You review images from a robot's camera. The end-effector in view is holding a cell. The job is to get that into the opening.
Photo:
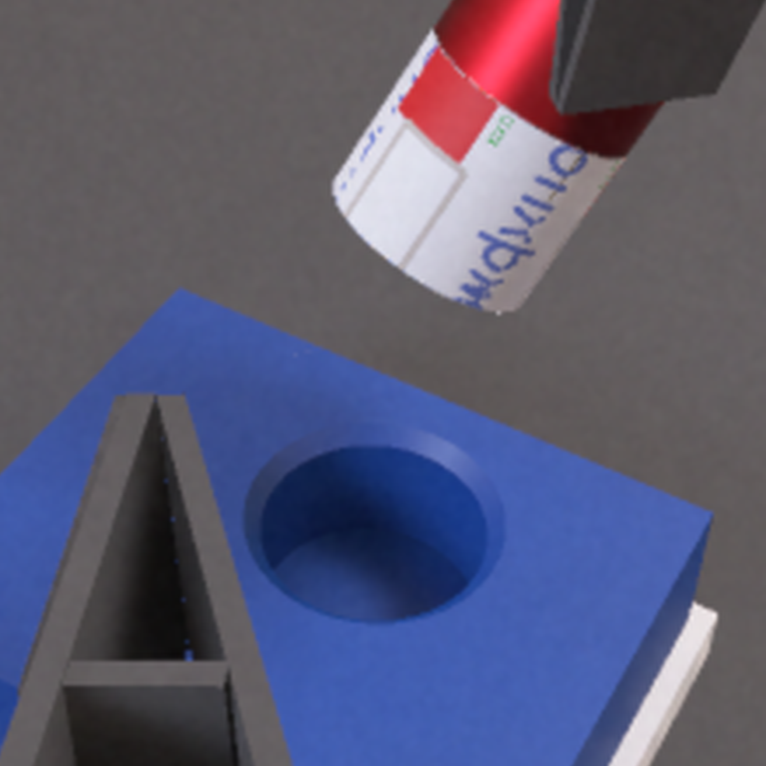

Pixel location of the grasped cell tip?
(427, 243)
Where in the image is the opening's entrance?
(374, 518)
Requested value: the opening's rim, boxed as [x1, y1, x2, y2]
[260, 434, 488, 609]
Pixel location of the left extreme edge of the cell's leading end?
(331, 187)
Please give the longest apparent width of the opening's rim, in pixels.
229 px
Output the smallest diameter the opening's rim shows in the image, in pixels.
174 px
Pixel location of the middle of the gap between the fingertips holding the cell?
(582, 13)
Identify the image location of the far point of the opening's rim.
(381, 434)
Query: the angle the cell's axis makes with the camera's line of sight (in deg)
70.5 degrees
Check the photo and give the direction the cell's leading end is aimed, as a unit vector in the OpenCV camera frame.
[-0.52, 0.78, 0.35]
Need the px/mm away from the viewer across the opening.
6.4
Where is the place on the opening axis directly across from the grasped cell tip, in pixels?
(385, 347)
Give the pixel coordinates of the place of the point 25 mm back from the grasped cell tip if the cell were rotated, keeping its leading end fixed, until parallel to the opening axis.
(440, 68)
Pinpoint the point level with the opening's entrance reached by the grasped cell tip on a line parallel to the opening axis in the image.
(414, 412)
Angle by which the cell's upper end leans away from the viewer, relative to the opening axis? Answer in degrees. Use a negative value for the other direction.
+18.6
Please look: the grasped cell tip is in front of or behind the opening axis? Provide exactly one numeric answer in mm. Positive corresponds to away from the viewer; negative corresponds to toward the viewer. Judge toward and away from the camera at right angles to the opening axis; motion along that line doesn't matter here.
+17.7
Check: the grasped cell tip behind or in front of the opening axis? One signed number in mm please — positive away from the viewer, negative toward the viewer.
+17.7
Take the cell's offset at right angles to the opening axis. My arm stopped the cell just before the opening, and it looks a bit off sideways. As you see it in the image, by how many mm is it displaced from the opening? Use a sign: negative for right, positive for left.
-3.9 mm
